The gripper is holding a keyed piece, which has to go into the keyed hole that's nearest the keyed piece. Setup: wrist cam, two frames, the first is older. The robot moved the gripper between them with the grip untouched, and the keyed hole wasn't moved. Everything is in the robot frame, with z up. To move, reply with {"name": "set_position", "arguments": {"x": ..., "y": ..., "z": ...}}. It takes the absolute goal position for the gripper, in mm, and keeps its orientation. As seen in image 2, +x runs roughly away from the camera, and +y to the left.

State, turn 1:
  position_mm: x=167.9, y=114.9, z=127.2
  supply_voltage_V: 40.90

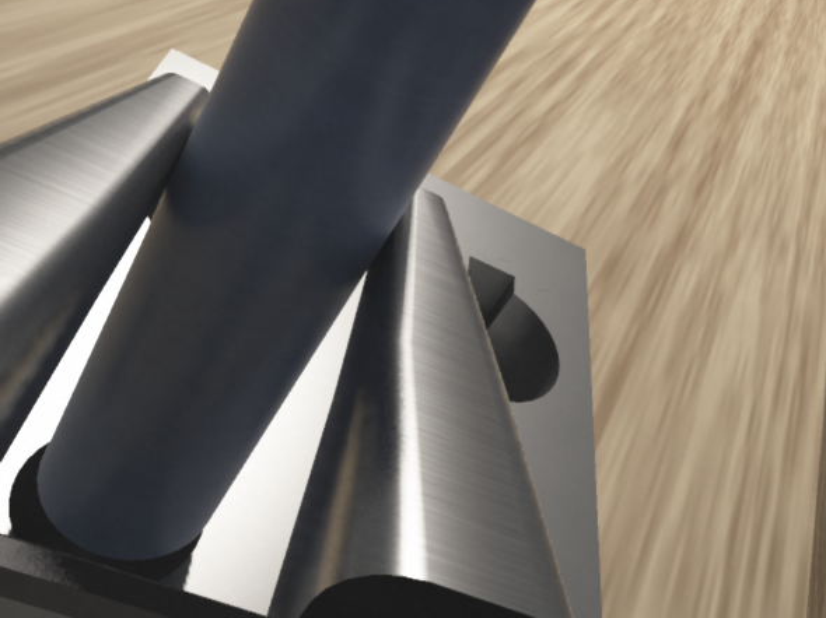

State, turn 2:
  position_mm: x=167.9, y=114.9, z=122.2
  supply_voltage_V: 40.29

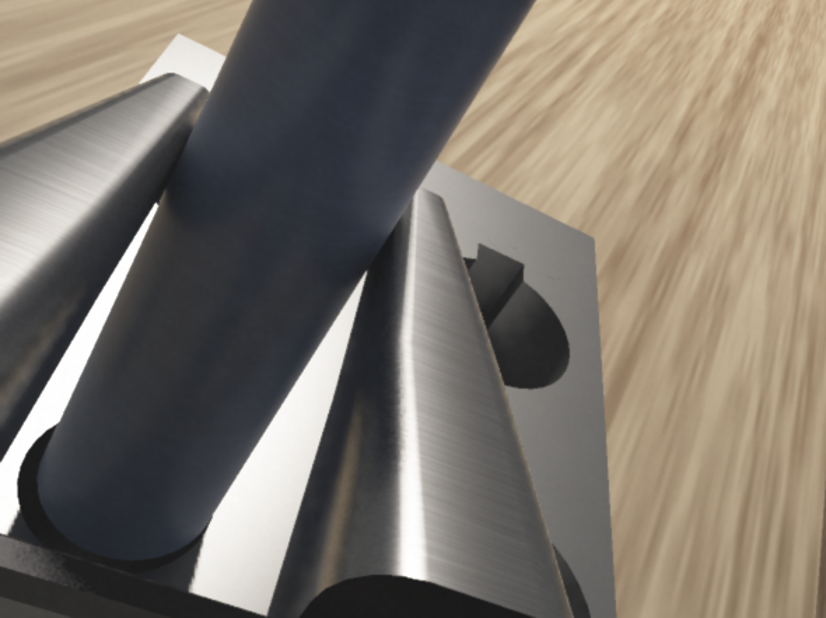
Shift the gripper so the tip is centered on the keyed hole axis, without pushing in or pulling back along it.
{"name": "set_position", "arguments": {"x": 168.2, "y": 115.9, "z": 122.2}}
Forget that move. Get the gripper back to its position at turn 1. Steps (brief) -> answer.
Now at x=167.9, y=114.9, z=122.2
Move by x=0.0, y=0.0, z=5.0
x: 167.9 + 0.0 = 167.9
y: 114.9 + 0.0 = 114.9
z: 122.2 + 5.0 = 127.2
=> {"name": "set_position", "arguments": {"x": 167.9, "y": 114.9, "z": 127.2}}
